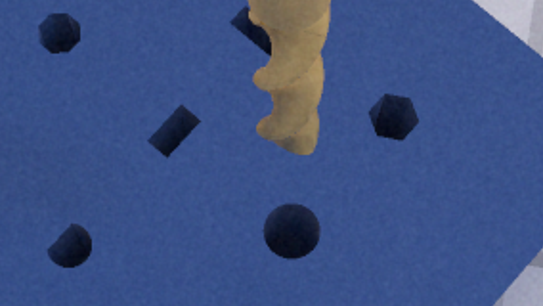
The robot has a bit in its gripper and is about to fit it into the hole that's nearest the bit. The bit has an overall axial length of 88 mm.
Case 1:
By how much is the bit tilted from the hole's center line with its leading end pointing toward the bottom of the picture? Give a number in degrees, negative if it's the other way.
-2
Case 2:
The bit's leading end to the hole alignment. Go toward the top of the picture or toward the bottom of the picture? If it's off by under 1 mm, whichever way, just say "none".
down
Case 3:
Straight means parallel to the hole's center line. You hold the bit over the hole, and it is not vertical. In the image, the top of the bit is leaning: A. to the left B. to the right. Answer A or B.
A
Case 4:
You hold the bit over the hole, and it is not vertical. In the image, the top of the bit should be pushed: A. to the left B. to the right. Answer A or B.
B
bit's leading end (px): [287, 135]
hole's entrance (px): [291, 231]
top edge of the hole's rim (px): [291, 203]
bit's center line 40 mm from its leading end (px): [288, 25]
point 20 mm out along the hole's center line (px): [296, 197]
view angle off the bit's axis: 16 deg
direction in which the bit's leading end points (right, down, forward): [0.03, 0.13, 0.99]
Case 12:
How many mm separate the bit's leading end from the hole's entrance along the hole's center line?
Hard to tell from nearly end-on: about 21 to 43 mm. A look from the side would settle it.
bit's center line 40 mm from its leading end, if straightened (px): [300, 12]
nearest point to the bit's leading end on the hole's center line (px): [301, 162]
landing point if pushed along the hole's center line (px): [280, 208]
